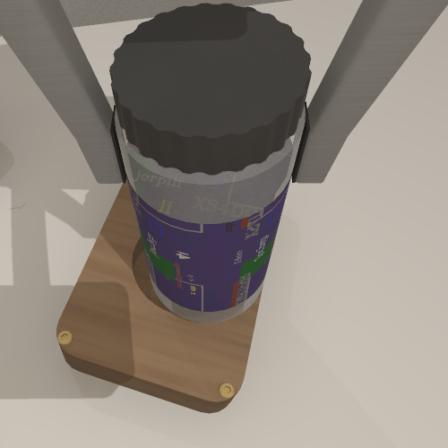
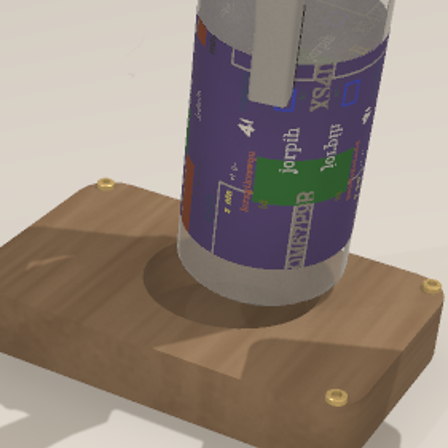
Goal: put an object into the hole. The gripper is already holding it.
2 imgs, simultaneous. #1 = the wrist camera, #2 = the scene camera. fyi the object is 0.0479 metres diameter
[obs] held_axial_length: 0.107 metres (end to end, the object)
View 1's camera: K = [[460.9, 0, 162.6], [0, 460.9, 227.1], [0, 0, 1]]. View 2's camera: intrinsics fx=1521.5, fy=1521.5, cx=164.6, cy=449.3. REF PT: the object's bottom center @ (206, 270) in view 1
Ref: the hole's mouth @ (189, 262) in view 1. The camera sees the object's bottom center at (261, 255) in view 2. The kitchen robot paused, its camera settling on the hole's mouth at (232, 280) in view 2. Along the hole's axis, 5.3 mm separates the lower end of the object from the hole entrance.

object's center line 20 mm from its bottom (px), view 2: (269, 197)
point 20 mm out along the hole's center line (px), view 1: (194, 238)
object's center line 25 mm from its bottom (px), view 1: (207, 241)
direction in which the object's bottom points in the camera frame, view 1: [0.08, 0.52, 0.85]

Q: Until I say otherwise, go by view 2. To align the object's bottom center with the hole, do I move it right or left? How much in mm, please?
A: left, 7.3 mm

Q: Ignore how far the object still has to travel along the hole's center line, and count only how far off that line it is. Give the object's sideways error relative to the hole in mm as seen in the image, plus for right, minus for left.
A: +7.3 mm

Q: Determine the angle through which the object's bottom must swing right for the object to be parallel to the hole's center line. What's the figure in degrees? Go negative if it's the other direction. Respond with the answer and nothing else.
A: 1
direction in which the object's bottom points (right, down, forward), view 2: [-0.06, 0.70, 0.71]

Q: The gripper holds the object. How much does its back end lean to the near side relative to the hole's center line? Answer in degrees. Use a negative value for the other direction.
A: 8

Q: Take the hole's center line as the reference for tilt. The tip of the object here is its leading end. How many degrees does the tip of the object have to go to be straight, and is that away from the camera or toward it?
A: 8°, toward the camera
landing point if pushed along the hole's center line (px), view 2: (259, 272)
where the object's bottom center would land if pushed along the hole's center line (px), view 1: (205, 276)

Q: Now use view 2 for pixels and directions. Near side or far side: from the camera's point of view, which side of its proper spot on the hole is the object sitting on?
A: Far side

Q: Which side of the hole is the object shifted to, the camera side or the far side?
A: The far side, 5.7 mm.

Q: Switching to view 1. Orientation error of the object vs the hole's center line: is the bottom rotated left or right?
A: right

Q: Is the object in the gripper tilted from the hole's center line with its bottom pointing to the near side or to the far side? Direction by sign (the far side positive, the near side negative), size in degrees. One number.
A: 4

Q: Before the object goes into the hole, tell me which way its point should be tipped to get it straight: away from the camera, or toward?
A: Toward
